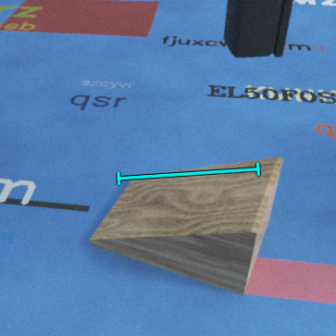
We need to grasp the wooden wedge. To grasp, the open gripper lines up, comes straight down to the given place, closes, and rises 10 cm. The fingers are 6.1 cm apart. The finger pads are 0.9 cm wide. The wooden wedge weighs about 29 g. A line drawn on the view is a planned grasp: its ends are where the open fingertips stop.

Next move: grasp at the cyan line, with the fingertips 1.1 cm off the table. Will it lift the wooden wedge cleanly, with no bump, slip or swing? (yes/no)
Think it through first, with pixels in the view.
Open fingertips: (118, 178) and (258, 169)
Way in: clear.
The fingers overlap it by 0.6 cm from their tips.
They meet a corner or a slope.
That's too steep for friction to hold.
Answer: no
